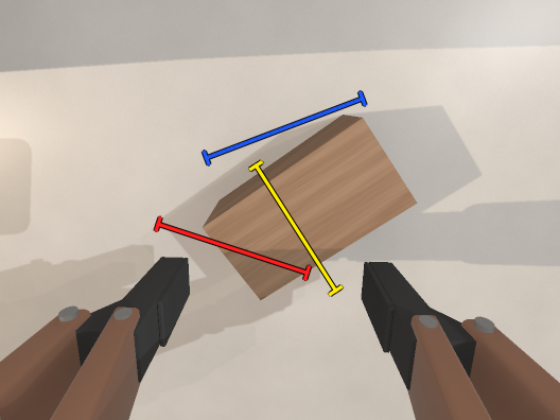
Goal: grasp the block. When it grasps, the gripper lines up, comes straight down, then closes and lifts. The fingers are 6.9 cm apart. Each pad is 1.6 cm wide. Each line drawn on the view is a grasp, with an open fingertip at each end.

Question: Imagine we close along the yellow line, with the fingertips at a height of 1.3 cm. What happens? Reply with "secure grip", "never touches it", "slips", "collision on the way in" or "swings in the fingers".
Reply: secure grip
